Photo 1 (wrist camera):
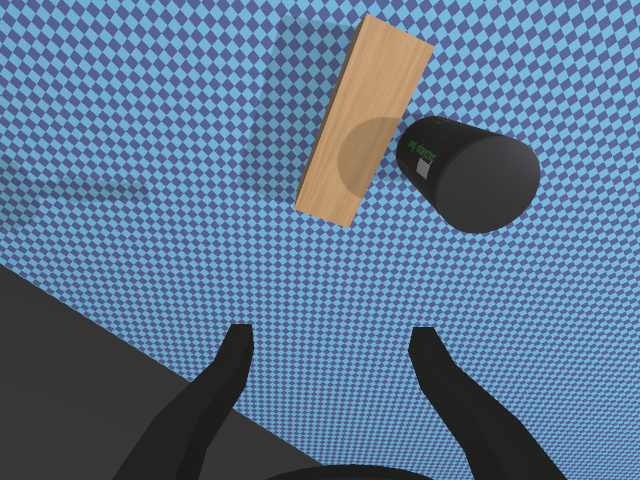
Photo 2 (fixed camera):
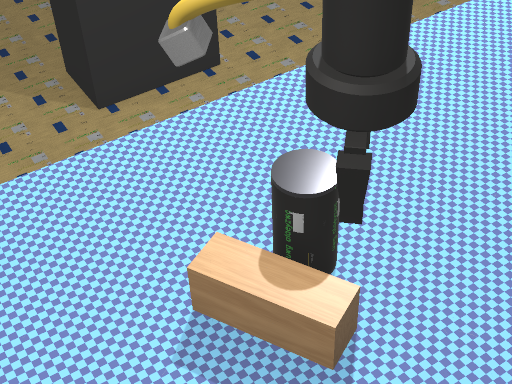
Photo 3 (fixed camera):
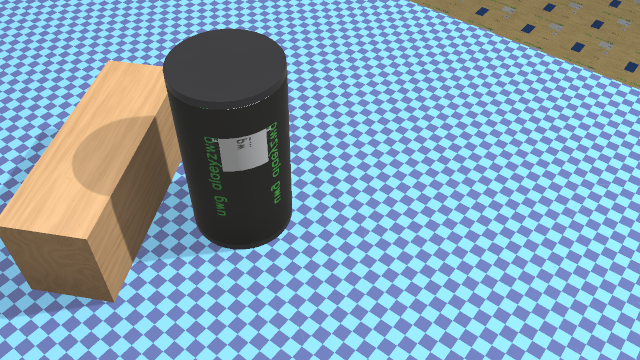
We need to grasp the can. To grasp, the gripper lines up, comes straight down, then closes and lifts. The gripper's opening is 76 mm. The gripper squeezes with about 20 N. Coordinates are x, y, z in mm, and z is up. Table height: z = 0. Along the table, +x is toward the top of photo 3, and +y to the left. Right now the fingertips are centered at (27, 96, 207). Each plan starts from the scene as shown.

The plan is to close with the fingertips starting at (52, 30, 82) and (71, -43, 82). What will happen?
It slips out as the fingers close.

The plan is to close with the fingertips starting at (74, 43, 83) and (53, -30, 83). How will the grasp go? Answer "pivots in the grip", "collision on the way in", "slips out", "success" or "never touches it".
slips out

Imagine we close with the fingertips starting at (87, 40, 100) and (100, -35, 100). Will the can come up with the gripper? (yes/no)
yes

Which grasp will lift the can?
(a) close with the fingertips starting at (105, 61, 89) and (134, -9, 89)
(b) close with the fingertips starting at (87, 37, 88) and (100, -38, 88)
(b)

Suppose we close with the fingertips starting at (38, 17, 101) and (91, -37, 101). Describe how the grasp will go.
It slips out as the fingers close.

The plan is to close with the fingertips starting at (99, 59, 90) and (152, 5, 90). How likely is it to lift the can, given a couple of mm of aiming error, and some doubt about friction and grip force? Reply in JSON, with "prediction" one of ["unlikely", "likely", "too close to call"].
{"prediction": "unlikely"}
